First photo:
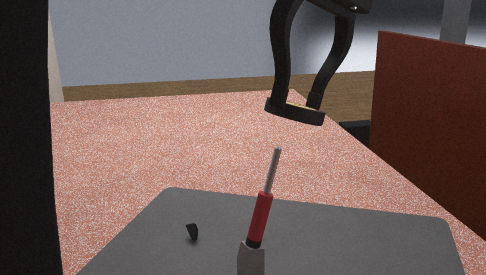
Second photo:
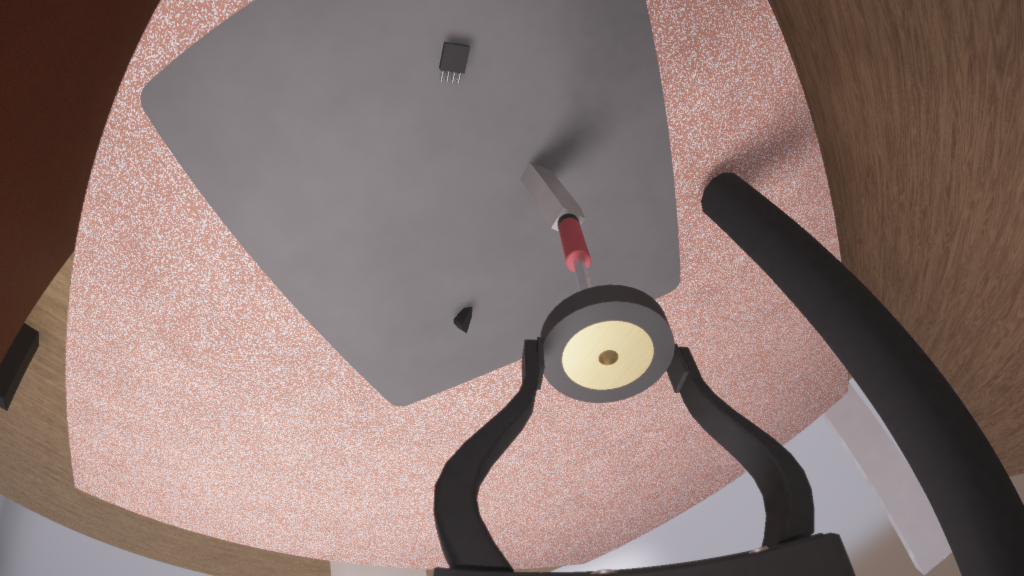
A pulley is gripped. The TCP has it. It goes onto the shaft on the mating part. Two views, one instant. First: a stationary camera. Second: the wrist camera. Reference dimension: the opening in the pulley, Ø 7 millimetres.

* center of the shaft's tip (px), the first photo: [278, 147]
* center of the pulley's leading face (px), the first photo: [292, 117]
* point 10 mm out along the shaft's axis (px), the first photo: [281, 134]
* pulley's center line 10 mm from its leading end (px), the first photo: [296, 105]
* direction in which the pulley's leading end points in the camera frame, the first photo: [-0.25, 0.95, 0.16]
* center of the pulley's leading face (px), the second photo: [604, 338]
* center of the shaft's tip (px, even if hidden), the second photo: [590, 309]
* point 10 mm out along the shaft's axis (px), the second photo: [594, 324]
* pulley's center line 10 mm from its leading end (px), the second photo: [608, 357]
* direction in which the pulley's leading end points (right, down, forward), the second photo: [0.04, -0.55, 0.84]
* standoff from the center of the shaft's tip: 25.5 mm
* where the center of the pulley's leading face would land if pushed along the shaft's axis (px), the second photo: [593, 297]
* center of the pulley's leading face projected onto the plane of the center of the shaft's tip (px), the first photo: [284, 149]
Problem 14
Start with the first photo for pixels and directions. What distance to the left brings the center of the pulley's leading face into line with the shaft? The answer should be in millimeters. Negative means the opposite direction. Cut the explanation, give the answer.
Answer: +4.8
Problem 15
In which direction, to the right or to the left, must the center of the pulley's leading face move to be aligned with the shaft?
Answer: left
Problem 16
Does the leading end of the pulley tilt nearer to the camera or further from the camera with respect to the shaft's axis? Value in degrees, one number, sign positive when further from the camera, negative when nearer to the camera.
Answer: -2.1
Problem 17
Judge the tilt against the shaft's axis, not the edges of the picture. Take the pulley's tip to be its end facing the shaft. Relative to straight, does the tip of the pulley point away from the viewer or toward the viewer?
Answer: toward
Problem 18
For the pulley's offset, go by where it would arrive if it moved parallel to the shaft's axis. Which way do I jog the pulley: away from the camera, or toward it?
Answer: away
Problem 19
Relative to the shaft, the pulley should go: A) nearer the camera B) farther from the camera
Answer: B
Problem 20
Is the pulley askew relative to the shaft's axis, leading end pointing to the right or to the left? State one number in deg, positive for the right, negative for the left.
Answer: -0.8
